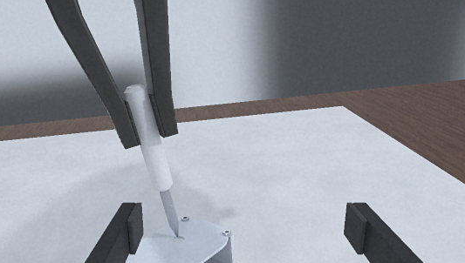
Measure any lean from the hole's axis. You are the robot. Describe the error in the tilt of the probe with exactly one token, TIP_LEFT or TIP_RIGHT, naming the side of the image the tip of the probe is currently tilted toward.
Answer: TIP_RIGHT
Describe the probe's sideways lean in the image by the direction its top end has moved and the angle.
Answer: Left, 7.1°
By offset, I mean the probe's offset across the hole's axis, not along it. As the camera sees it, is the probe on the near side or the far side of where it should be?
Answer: the far side
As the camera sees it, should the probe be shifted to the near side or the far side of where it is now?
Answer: the near side
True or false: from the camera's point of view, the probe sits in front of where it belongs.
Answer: False
